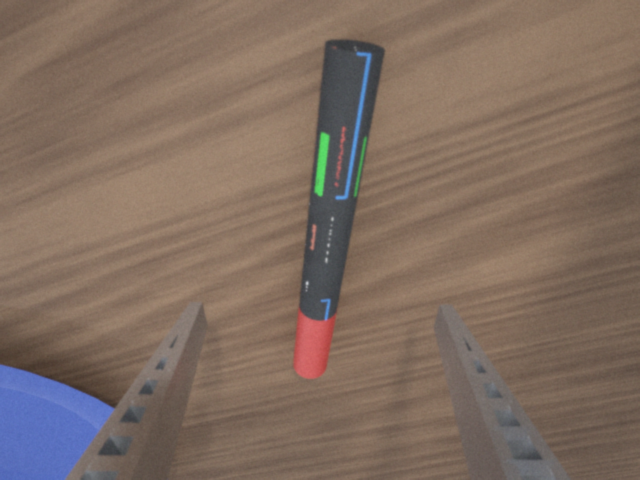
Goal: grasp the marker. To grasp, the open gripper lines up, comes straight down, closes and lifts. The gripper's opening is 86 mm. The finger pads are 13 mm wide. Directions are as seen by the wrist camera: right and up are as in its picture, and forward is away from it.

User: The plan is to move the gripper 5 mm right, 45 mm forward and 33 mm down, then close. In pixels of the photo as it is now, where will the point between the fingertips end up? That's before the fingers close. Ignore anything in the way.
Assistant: (331, 364)

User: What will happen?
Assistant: It's held firmly, and lifts cleanly.

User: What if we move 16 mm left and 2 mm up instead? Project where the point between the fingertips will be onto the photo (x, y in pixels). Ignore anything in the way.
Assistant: (278, 308)

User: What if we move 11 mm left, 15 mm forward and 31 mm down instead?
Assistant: (293, 383)
